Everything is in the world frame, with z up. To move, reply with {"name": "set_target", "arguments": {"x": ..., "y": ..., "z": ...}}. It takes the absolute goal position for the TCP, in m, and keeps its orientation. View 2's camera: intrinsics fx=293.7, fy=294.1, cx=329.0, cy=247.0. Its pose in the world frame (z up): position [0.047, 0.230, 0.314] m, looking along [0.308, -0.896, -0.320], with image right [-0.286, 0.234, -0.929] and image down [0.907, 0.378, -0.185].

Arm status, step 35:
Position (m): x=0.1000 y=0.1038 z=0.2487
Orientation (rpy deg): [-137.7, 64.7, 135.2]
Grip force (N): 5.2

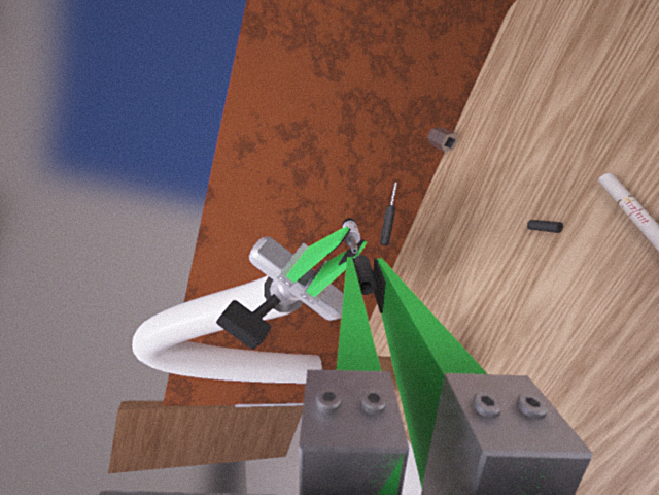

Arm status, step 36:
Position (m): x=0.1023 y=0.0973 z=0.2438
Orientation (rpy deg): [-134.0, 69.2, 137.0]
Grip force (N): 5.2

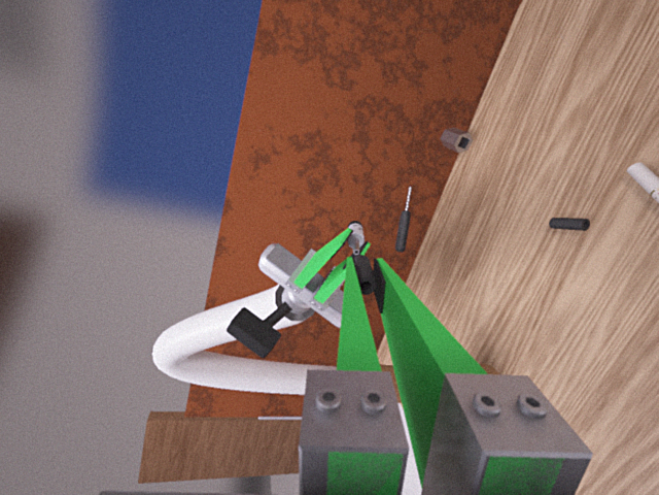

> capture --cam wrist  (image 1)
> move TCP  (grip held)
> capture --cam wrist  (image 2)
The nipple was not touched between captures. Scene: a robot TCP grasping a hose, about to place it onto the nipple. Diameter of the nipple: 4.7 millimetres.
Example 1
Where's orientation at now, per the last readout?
[-134.0, 69.2, 137.0]

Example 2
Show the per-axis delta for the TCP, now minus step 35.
x=0.0023 y=-0.0065 z=-0.0049

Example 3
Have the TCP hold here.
{"name": "set_target", "arguments": {"x": 0.1023, "y": 0.0973, "z": 0.2438}}
